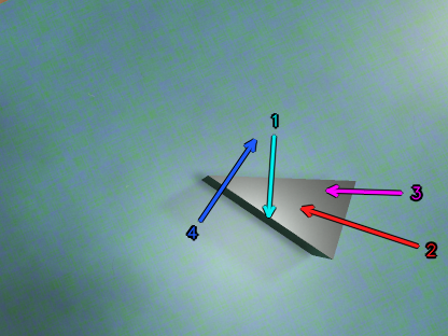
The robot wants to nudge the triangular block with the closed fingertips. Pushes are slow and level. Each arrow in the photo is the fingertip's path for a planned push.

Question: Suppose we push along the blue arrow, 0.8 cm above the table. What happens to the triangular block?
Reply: It slides, and turns clockwise by about 50° (seen from above).
